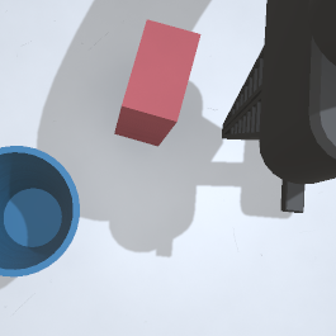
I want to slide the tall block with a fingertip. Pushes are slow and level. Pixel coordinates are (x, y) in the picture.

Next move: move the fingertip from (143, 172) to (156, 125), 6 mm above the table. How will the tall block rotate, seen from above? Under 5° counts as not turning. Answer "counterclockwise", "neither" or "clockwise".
counterclockwise

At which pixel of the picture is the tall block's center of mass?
(153, 89)

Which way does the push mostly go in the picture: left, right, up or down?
up
